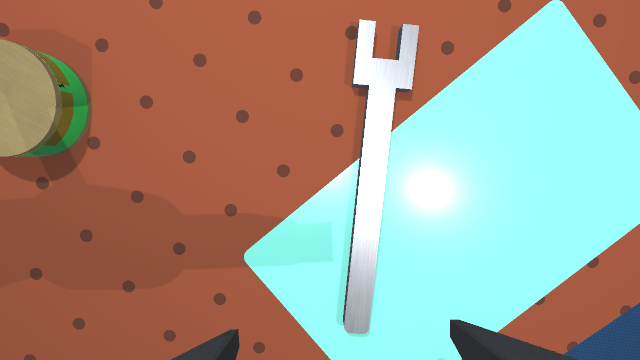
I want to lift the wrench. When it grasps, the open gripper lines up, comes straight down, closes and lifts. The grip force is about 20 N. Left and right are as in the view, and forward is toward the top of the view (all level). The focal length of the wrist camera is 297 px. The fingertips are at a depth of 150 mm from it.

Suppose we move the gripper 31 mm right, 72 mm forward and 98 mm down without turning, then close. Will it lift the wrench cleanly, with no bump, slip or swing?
No.

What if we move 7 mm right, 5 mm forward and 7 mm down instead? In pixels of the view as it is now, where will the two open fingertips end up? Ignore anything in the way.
(254, 320) and (457, 311)

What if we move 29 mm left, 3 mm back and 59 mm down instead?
(219, 290) and (371, 284)

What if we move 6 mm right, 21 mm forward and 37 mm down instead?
(262, 268) and (433, 261)

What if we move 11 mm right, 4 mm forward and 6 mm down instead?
(262, 323) and (465, 314)

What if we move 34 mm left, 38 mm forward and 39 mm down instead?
(199, 242) and (370, 234)

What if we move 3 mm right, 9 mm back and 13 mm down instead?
(250, 338) and (443, 329)

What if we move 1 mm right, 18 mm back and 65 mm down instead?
(264, 306) and (411, 299)
